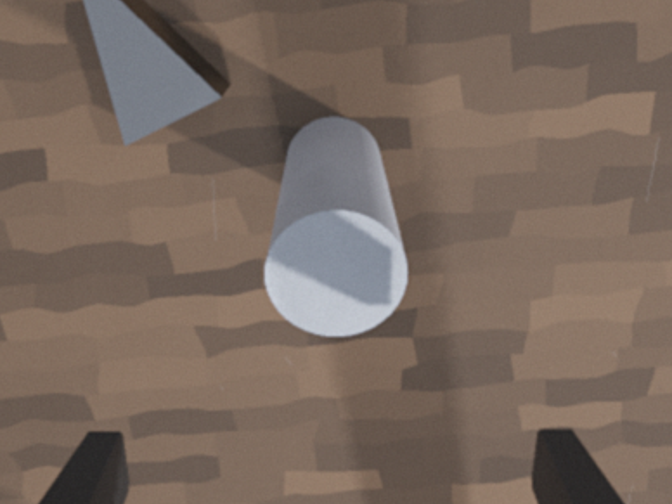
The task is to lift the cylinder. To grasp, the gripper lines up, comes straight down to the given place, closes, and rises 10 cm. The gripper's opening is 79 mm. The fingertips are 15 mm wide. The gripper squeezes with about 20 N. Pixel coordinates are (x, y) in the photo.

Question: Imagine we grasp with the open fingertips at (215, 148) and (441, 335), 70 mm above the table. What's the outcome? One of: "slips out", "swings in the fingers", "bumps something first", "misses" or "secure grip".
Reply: secure grip
